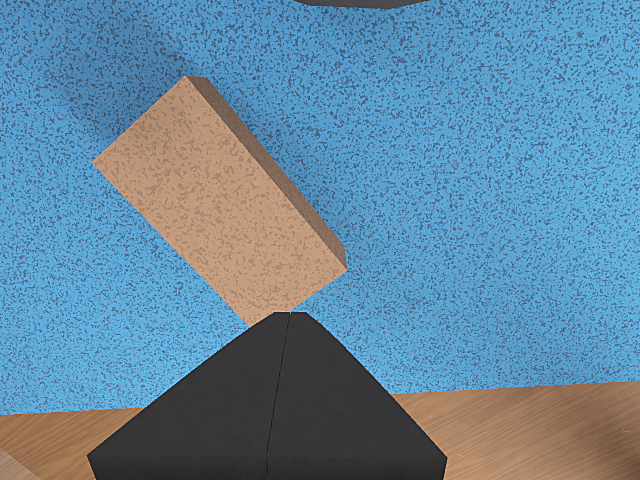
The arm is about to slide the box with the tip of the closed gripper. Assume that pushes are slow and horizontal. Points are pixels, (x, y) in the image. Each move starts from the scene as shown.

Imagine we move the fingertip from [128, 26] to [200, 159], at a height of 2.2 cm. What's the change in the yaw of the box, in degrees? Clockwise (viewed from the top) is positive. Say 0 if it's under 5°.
0

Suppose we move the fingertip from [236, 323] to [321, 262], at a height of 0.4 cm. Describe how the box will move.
It slides, and turns counterclockwise by about 35° (seen from above).

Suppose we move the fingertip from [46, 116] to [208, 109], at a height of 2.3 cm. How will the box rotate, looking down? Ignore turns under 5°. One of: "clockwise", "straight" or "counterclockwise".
clockwise

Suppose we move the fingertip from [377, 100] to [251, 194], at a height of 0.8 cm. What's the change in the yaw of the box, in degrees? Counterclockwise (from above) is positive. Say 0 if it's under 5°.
0

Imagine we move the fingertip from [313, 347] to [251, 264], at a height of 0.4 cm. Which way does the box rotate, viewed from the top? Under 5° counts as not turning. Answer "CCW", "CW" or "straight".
CW

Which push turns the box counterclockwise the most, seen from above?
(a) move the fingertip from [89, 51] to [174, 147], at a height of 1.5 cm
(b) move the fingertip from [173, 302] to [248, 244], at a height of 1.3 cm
(b)

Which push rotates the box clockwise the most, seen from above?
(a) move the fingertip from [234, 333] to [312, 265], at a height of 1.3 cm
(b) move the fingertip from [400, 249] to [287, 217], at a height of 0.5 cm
(b)
